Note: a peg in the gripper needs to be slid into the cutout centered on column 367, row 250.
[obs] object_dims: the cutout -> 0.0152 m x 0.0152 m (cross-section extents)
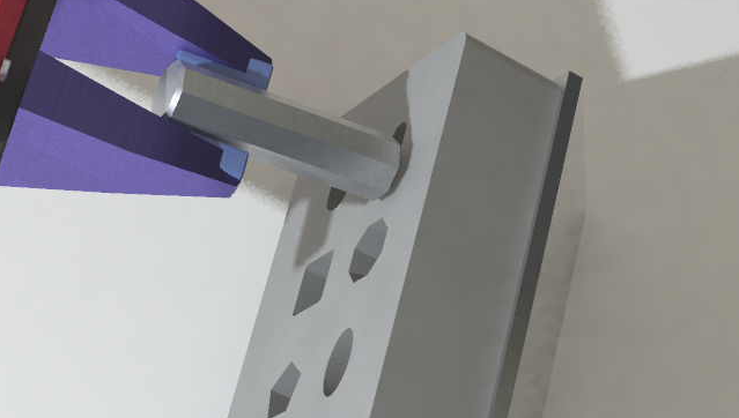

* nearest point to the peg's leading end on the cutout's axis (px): (360, 246)
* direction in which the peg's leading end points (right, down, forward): [0.84, 0.28, 0.46]
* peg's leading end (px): (386, 170)
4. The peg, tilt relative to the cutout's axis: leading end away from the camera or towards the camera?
away
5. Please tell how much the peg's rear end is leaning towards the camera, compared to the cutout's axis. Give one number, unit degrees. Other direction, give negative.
5
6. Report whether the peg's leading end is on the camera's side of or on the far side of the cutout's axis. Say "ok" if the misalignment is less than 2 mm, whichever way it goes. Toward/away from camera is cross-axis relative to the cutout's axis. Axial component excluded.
far side
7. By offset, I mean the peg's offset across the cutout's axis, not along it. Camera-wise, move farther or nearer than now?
Nearer
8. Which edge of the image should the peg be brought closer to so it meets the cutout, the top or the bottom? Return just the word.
bottom
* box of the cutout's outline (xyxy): [349, 218, 387, 281]
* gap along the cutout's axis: 2 mm
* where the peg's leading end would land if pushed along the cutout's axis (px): (394, 173)
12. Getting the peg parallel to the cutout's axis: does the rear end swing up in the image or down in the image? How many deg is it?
up, 7 degrees
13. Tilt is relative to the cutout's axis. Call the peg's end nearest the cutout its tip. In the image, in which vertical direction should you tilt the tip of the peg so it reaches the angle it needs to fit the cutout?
Down
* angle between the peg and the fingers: 16 degrees
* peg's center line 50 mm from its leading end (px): (192, 101)
